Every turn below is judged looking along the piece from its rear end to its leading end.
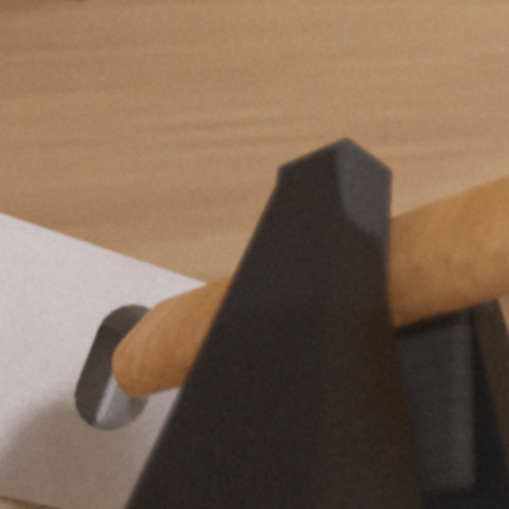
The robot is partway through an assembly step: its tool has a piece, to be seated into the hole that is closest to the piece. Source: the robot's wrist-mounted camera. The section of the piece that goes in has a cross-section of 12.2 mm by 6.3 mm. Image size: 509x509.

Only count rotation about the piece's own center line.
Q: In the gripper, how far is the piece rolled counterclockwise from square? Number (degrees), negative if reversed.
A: -30

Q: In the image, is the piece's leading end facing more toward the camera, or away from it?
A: away
